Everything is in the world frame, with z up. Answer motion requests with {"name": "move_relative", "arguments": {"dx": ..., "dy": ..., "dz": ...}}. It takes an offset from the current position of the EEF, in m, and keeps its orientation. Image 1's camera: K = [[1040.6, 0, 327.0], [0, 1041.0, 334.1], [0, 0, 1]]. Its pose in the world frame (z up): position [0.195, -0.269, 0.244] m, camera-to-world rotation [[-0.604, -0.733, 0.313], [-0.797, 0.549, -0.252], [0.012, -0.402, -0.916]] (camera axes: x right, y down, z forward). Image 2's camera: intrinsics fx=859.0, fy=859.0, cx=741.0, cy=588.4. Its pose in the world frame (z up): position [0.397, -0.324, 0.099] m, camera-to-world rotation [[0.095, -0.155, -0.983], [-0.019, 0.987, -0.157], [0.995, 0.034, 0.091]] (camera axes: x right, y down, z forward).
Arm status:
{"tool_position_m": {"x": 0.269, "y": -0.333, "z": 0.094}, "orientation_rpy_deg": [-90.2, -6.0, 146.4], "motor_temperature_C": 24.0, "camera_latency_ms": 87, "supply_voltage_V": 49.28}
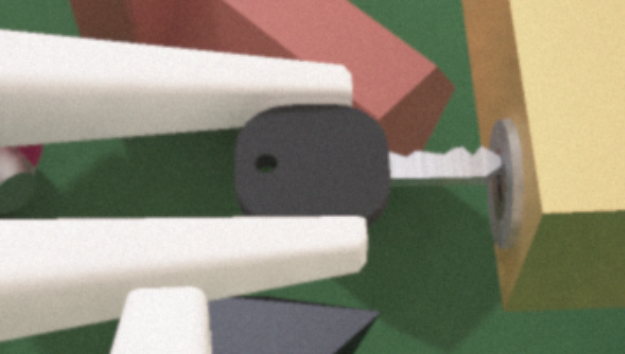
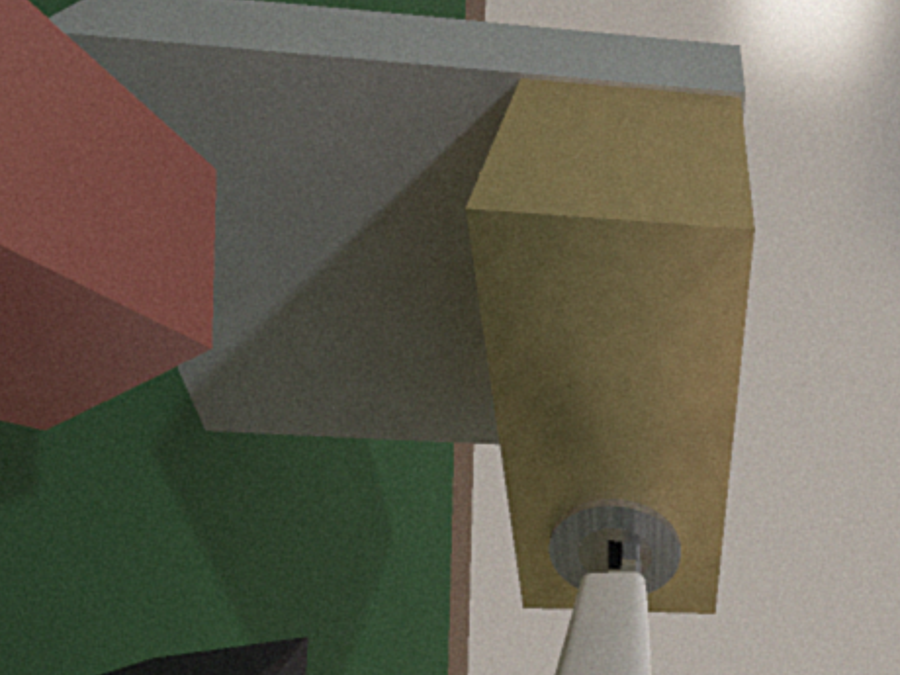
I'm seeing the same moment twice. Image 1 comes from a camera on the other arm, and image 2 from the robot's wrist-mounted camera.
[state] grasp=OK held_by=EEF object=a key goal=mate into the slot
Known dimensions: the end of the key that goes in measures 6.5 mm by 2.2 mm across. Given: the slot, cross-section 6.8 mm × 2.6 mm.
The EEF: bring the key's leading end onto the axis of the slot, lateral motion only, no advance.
{"name": "move_relative", "arguments": {"dx": -0.002, "dy": 0.001, "dz": -0.003}}
